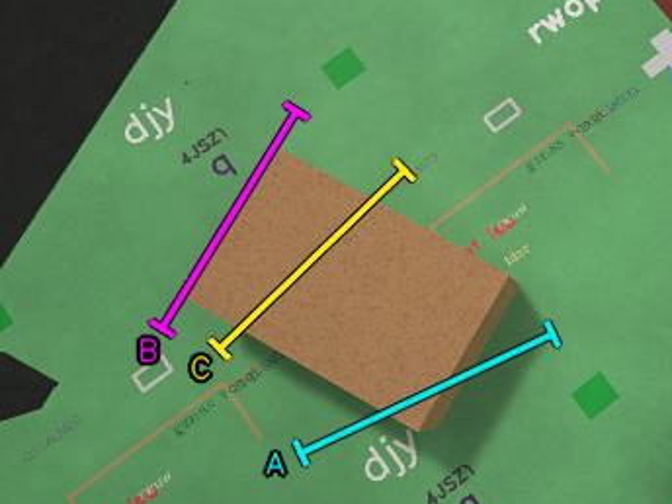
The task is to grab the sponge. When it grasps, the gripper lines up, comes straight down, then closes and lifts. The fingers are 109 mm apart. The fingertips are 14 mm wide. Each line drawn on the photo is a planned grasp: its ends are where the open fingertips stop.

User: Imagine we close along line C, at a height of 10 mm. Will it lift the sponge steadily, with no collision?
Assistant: Yes.
